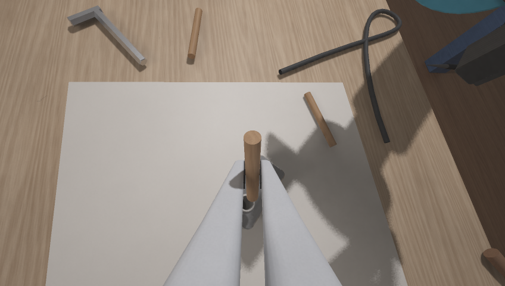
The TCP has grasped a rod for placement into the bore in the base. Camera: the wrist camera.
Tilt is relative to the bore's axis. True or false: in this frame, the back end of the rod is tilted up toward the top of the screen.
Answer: True
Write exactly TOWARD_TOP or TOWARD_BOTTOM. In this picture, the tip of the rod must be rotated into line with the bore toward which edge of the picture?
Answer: TOWARD_TOP
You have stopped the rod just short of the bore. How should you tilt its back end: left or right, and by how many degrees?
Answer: Right, 13°
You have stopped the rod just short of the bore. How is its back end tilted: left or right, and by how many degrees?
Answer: Left, 13°
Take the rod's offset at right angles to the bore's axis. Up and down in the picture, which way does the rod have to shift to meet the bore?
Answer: Down
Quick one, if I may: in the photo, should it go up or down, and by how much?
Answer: Down, 2 mm
